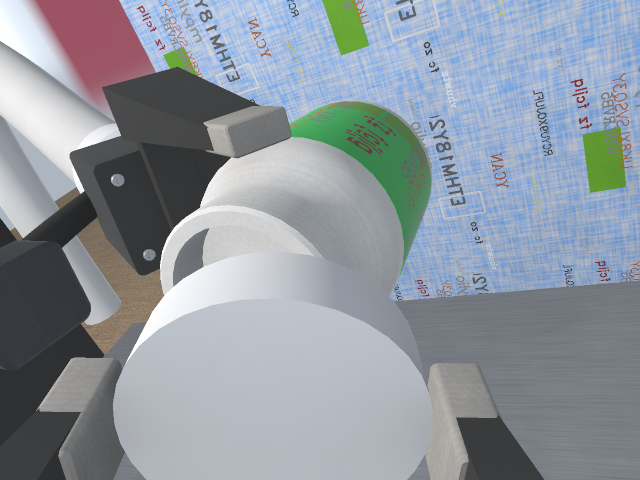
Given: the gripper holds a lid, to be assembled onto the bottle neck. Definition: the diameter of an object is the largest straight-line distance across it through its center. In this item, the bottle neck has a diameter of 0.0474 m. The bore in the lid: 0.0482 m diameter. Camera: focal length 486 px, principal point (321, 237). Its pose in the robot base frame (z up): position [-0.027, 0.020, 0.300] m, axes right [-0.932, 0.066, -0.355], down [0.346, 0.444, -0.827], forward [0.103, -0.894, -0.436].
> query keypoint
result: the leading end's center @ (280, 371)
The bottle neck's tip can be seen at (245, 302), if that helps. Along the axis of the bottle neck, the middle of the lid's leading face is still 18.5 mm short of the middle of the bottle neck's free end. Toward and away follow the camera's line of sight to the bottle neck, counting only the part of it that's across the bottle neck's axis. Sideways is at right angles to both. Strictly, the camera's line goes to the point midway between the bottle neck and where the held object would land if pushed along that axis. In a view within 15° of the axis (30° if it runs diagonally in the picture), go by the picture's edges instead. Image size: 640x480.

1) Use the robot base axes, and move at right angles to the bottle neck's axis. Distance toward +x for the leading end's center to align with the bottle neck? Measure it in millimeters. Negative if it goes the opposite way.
14.3
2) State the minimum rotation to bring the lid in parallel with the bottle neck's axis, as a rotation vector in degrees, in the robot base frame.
[8, 0, -17]
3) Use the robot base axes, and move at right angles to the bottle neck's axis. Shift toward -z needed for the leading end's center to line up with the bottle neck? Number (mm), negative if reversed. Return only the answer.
-5.7
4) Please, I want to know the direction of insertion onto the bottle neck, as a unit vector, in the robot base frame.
[-0.36, -0.92, -0.15]
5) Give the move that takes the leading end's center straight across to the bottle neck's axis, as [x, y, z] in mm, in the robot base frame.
[14.3, -6.5, 5.7]
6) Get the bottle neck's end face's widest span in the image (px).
197 px
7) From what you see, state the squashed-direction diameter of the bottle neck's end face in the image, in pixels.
147 px
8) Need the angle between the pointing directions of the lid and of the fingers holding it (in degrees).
0 degrees
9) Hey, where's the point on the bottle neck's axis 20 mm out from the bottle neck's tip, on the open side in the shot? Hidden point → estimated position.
(198, 356)
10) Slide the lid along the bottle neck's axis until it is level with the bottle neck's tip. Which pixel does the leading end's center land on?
(313, 317)
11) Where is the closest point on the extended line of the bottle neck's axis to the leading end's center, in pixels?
(202, 351)
